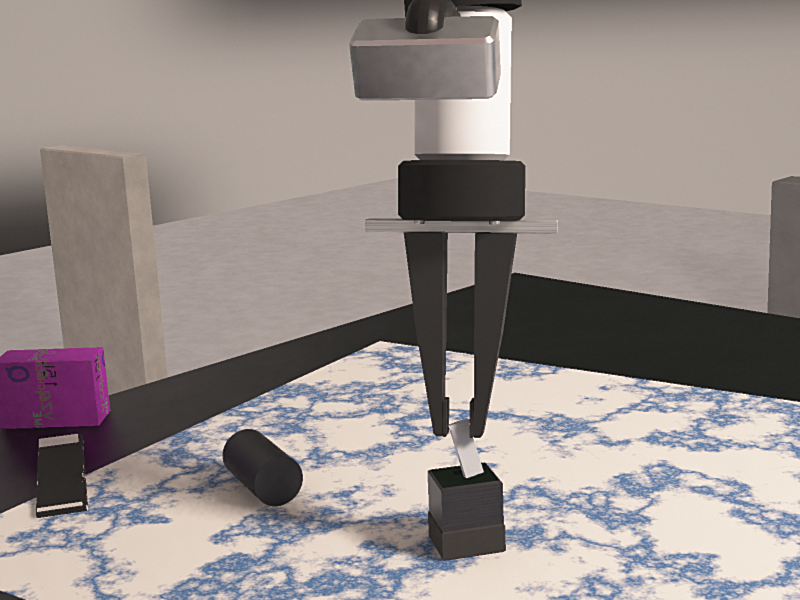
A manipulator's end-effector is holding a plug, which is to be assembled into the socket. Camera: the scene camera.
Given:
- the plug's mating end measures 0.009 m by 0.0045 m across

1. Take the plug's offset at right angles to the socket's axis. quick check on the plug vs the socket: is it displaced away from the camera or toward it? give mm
toward the camera, 13 mm
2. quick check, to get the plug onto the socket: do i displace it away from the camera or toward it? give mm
away from the camera, 13 mm
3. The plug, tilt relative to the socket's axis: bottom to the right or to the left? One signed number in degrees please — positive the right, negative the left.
15.0
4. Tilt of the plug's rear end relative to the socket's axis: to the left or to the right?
Left
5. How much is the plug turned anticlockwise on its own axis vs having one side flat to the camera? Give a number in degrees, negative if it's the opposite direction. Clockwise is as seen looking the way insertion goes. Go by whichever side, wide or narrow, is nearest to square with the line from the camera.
11.6
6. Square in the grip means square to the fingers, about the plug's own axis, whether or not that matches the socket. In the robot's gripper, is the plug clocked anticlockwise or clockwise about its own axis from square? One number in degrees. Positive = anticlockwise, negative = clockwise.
21.1
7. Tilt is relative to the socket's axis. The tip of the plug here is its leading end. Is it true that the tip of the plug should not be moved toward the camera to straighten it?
Yes
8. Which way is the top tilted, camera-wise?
Away from the camera.
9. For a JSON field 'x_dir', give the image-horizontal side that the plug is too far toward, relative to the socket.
right
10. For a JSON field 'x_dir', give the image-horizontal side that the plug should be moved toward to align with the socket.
left
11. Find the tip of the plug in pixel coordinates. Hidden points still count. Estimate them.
[473, 474]
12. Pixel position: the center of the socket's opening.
[463, 471]
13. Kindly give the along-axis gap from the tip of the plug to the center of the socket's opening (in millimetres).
4 mm
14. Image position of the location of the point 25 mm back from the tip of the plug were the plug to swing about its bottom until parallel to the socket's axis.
[472, 425]
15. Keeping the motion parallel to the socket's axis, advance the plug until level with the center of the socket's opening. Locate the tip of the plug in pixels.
[474, 481]
